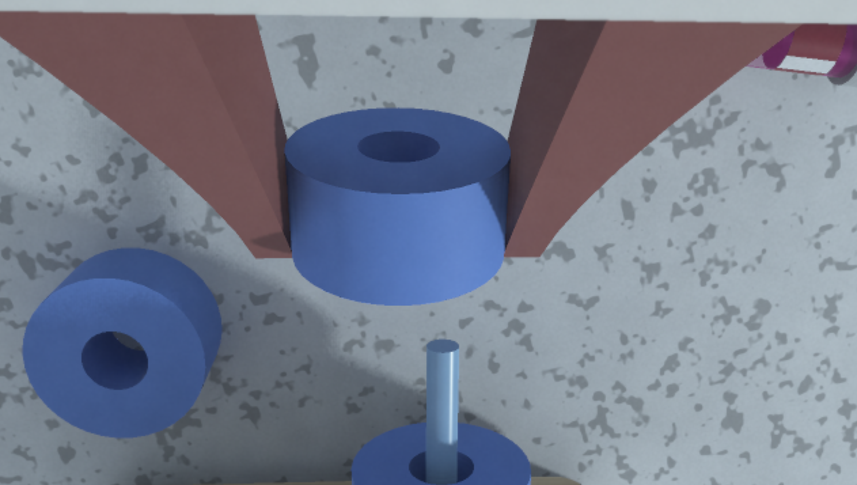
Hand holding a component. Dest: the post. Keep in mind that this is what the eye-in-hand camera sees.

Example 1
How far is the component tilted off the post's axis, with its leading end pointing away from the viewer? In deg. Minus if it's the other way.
10
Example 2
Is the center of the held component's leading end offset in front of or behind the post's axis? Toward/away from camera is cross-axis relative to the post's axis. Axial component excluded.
In front
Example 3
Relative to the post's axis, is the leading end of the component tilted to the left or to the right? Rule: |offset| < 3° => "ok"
ok
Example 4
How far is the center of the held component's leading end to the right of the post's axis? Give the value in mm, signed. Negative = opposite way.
-7.7
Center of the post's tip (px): (442, 345)
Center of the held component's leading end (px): (398, 250)
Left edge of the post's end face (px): (426, 345)
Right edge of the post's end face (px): (459, 345)
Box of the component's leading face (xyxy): [292, 205, 503, 306]
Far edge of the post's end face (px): (442, 339)
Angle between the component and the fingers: 44°
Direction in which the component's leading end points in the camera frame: [-0.04, 0.85, 0.52]
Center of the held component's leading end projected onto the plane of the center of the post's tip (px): (399, 367)
